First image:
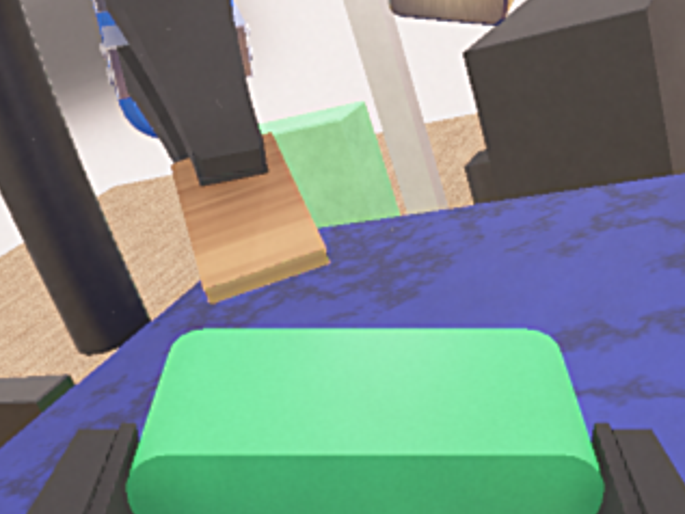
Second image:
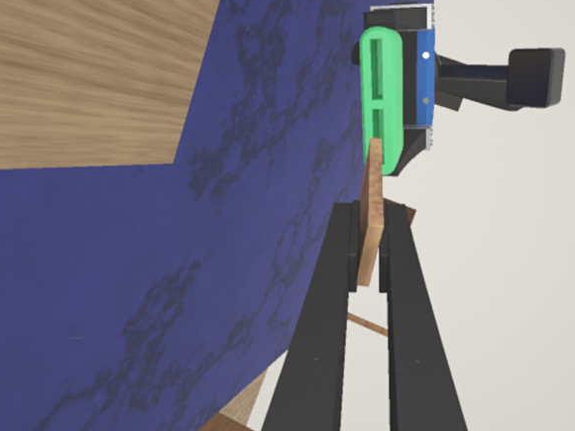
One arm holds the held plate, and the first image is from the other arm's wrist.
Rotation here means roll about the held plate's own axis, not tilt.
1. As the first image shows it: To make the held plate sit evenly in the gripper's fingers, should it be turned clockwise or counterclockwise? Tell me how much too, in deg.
8° clockwise
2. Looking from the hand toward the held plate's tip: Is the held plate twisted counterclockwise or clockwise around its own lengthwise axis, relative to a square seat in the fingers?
clockwise
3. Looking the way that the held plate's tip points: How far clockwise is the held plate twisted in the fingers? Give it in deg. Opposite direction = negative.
+8
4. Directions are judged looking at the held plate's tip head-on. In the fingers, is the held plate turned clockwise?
no
